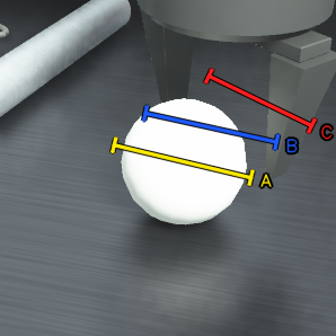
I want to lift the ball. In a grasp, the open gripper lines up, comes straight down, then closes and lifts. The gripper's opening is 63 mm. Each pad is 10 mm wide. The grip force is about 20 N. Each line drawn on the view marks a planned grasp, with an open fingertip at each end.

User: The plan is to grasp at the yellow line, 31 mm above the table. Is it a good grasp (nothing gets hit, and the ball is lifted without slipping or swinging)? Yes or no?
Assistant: Yes
